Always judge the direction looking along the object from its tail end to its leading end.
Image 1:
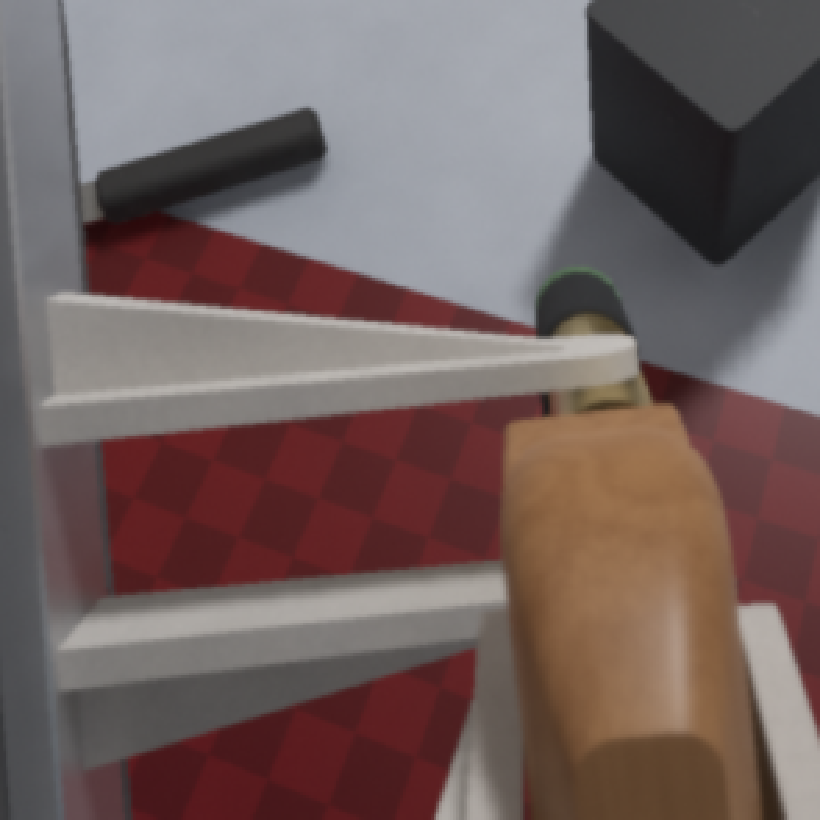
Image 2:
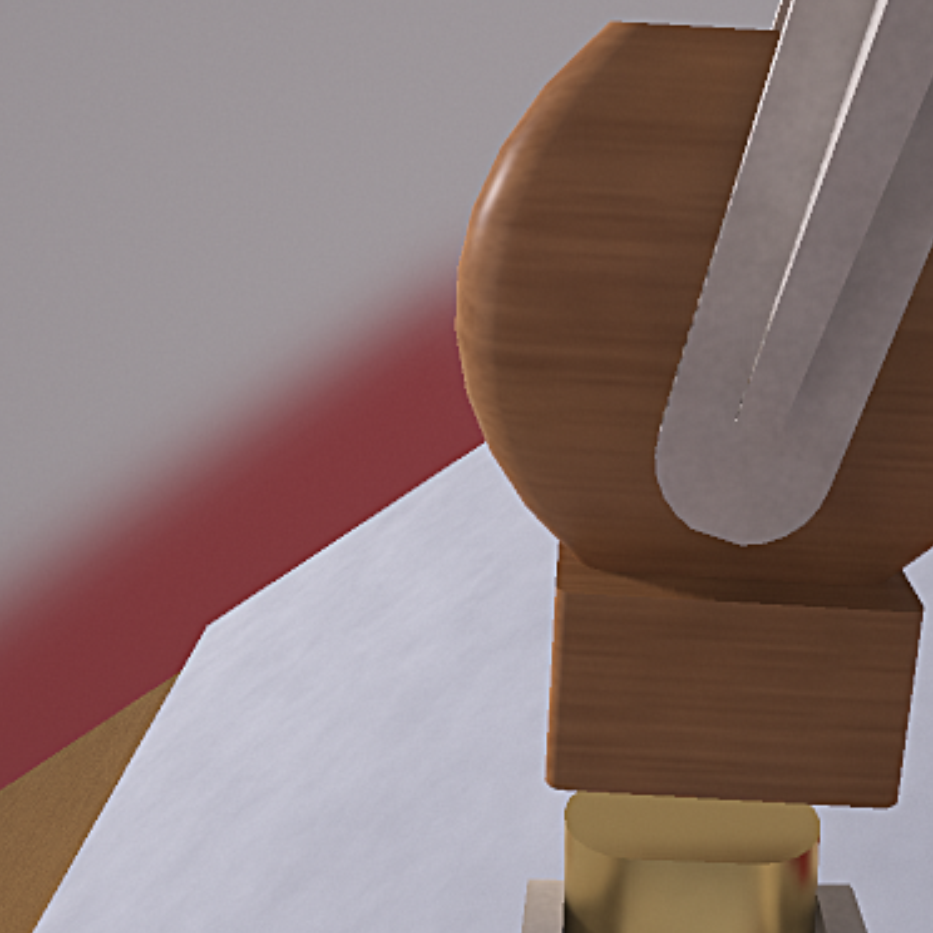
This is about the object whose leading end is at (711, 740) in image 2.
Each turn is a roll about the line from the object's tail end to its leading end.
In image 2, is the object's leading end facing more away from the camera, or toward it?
Away
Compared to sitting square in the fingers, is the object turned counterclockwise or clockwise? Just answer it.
Counterclockwise
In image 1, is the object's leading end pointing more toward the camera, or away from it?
Away
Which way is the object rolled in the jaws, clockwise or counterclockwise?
Counterclockwise
